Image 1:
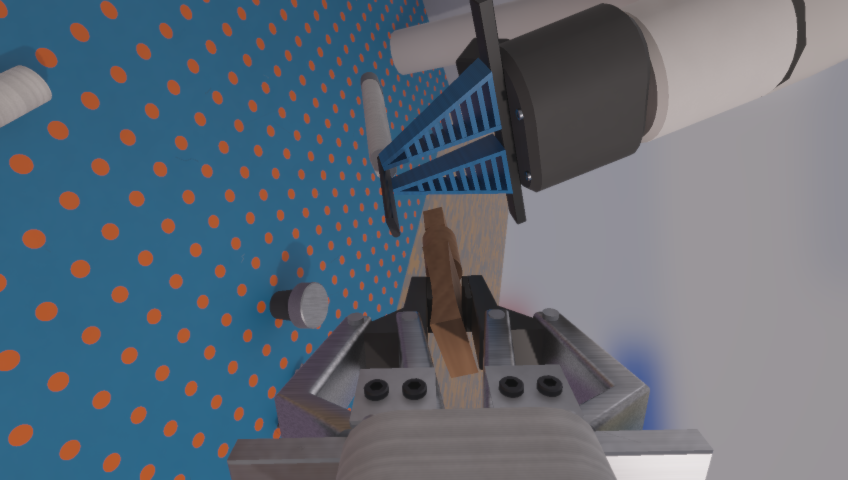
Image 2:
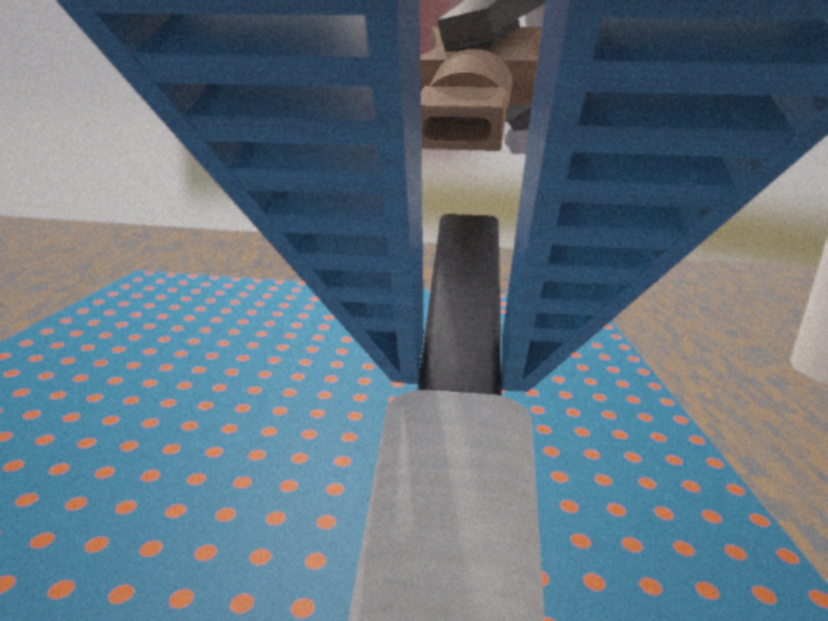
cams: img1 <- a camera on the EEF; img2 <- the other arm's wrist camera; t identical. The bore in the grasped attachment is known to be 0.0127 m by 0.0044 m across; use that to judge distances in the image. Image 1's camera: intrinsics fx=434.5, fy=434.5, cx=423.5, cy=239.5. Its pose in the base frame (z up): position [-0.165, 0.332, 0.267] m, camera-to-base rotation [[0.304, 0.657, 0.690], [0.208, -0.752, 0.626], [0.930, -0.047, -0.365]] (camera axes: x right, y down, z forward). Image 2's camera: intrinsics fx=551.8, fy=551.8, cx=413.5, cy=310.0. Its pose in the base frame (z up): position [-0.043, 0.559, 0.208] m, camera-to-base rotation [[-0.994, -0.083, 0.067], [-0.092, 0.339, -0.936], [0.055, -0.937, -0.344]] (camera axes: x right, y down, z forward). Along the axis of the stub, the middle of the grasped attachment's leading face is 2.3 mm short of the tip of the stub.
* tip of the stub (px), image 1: [393, 227]
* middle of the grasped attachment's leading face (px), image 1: [436, 223]
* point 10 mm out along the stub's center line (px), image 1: [395, 243]
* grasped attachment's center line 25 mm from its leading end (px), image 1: [442, 264]
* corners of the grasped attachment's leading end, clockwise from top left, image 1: [422, 211], [441, 206], [450, 235], [432, 239]
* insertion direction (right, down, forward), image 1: [-0.15, -0.68, 0.72]
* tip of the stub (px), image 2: [469, 222]
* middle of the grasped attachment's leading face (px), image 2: [457, 129]
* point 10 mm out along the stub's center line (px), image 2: [470, 196]
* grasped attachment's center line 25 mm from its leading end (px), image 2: [471, 88]
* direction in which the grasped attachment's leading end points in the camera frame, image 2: [-0.18, 0.61, -0.77]
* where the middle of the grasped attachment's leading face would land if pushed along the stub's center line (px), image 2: [456, 134]
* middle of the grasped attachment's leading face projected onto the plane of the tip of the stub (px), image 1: [435, 219]
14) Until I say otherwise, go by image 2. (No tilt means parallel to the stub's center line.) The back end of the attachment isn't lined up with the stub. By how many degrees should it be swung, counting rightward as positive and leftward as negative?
-5°
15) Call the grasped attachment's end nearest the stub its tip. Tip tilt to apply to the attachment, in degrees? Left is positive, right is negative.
-5°
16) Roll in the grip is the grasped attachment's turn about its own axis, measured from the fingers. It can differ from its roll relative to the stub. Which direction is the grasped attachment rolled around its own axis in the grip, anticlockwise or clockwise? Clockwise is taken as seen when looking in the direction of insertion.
anticlockwise
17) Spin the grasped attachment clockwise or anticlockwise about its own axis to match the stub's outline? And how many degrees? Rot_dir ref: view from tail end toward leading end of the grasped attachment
2 degrees anticlockwise
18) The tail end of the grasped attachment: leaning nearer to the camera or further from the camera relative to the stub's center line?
further
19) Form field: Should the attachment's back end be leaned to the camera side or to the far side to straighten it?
The back end should be leaned 3° to the camera side.
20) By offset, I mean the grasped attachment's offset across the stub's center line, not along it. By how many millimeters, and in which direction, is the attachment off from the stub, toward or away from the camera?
18.0 mm toward the camera
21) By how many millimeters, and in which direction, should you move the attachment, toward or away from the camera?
18.0 mm away from the camera
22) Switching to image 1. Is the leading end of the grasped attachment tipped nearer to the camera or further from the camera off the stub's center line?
further
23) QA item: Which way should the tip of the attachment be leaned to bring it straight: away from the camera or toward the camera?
The tip should be leaned 4° toward the camera.
